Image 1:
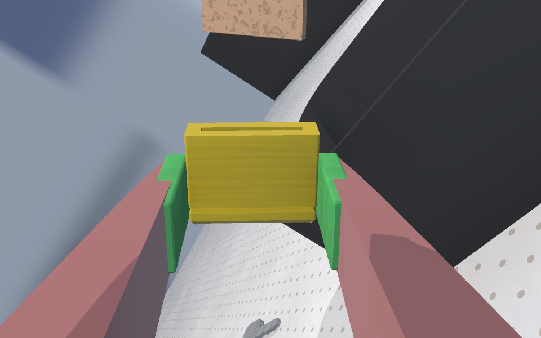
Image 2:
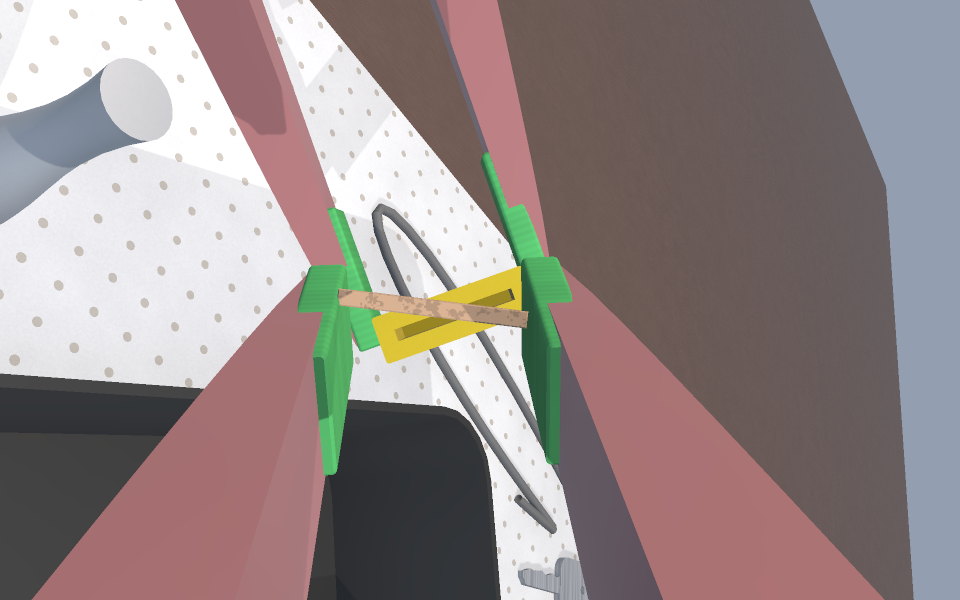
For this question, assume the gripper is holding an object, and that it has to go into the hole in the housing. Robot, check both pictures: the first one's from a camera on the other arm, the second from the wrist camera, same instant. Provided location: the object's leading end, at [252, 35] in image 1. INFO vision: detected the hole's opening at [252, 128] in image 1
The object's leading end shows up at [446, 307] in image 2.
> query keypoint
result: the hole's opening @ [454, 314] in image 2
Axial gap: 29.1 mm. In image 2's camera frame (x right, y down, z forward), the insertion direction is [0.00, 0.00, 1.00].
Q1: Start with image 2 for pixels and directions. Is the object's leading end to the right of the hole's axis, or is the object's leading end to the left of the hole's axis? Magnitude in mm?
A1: 1 mm left
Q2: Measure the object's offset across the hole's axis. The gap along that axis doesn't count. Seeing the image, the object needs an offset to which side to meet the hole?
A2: The right
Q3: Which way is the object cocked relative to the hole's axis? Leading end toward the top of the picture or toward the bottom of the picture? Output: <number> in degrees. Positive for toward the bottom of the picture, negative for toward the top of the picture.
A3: 0
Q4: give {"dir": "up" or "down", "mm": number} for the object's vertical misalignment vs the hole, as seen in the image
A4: {"dir": "up", "mm": 2}
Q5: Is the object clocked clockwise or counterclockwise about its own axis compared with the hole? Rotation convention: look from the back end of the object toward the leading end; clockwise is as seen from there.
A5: Clockwise
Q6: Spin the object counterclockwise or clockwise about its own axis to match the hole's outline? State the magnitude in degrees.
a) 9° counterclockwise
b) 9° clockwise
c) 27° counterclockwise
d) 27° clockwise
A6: c
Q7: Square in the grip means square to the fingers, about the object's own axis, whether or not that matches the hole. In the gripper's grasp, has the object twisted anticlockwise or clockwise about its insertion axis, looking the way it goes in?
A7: Clockwise
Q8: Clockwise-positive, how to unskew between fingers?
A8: -9°
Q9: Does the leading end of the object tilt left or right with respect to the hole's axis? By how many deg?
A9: 0°
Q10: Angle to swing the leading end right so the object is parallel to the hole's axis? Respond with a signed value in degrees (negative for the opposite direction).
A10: 0
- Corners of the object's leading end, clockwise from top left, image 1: [202, 31], [207, 30], [305, 39], [302, 40]
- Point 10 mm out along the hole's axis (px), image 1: [251, 97]
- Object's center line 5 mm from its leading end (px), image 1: [252, 17]
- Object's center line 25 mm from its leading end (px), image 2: [441, 307]
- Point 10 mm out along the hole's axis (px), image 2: [453, 315]
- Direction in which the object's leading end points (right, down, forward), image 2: [0.00, 0.00, 1.00]
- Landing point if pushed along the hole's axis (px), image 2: [449, 306]
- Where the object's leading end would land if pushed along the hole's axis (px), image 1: [253, 131]
